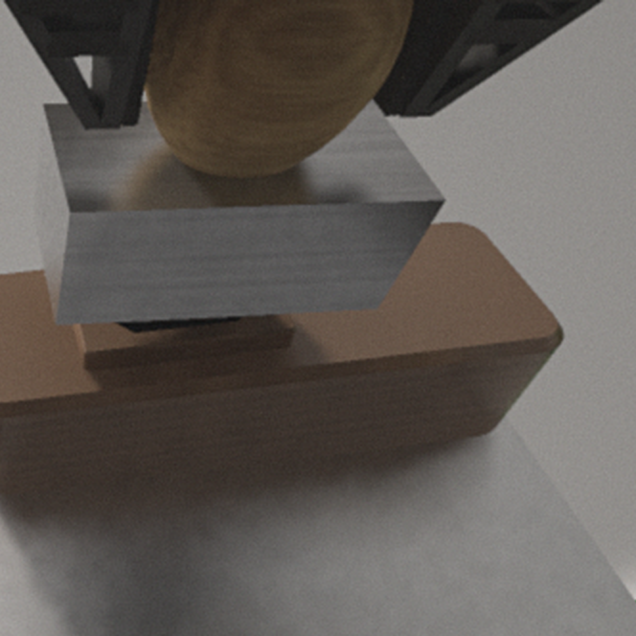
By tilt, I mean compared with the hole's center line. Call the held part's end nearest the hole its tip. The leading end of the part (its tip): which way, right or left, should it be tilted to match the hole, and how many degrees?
Right, 6°
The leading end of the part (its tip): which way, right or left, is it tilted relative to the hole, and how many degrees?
Left, 6°
